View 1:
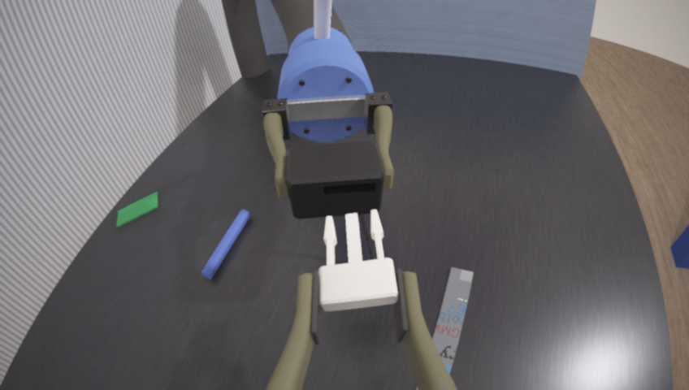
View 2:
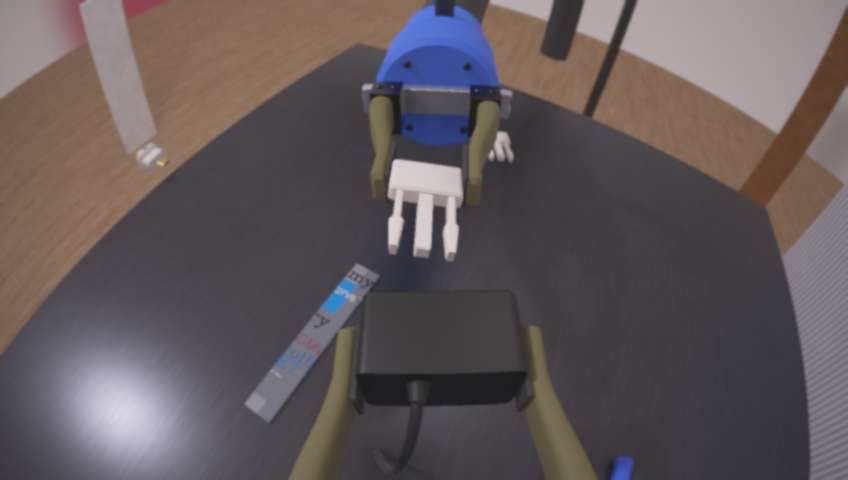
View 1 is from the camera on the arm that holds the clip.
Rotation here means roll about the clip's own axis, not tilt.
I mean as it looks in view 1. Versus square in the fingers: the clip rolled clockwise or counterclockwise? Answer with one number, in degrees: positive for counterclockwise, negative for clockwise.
9

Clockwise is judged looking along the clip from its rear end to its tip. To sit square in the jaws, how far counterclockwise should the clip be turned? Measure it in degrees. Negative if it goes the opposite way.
-9

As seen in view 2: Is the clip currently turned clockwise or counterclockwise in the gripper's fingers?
Clockwise
